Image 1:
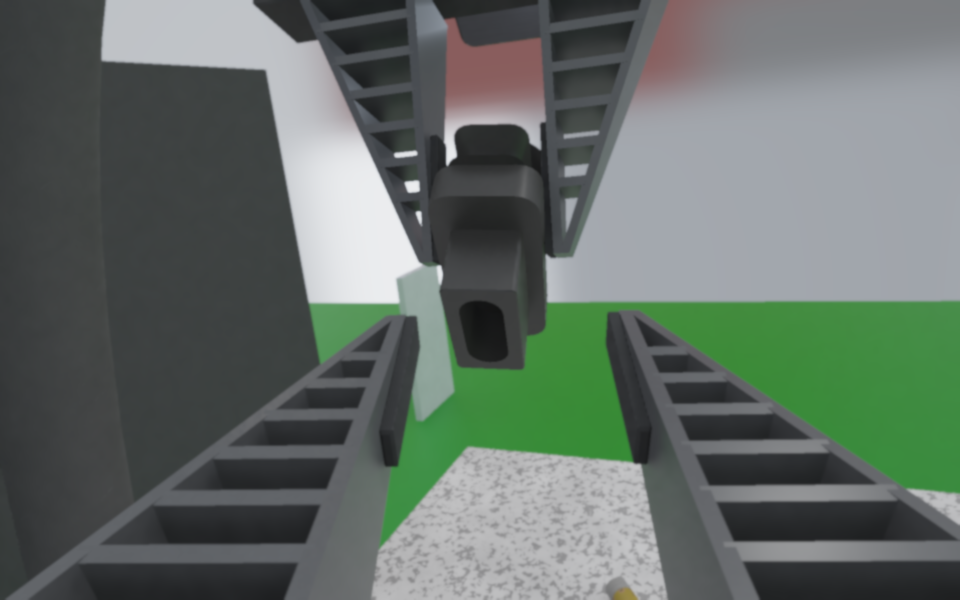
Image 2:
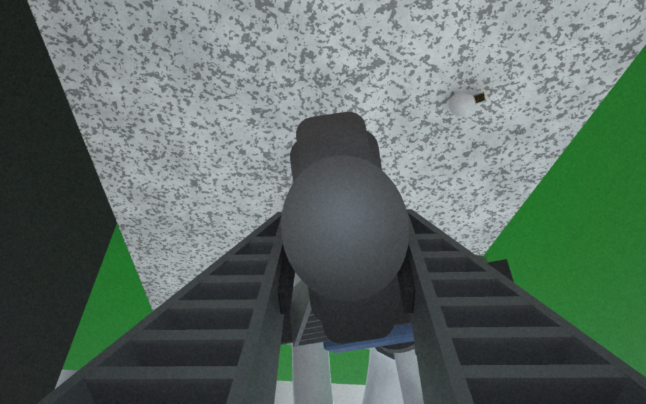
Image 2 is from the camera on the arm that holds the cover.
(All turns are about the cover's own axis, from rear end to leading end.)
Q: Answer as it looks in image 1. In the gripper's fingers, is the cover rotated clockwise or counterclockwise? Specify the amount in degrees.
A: Clockwise, 7°
